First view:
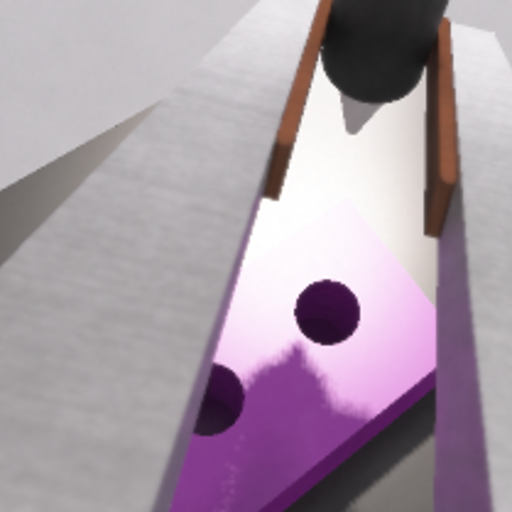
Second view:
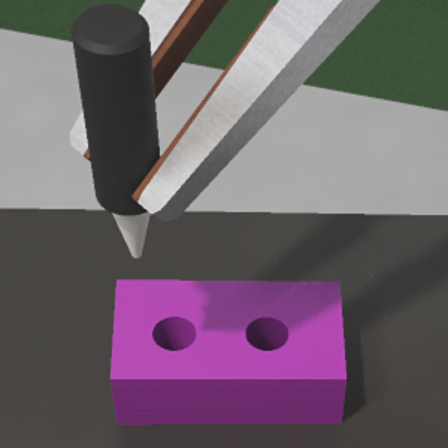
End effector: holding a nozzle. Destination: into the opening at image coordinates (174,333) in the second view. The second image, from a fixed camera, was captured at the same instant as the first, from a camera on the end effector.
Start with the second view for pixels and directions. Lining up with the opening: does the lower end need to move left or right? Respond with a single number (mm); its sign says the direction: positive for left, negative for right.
-6.1

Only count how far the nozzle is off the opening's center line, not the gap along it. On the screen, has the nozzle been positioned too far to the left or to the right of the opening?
It has been positioned too far to the left.

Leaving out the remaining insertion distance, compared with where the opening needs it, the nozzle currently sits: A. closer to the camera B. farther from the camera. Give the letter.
A

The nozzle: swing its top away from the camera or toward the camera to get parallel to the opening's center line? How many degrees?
0.0 deg
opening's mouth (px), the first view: (327, 311)
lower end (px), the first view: (352, 129)
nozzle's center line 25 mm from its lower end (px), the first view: (384, 17)
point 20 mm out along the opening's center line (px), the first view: (346, 256)
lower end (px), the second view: (136, 254)
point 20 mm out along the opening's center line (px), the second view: (169, 272)
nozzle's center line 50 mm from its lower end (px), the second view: (111, 38)
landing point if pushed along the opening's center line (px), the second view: (148, 366)
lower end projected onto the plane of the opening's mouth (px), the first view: (319, 242)

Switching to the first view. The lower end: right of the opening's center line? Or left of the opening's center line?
left

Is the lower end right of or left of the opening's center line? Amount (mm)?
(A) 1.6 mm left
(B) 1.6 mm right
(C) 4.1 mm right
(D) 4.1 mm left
D
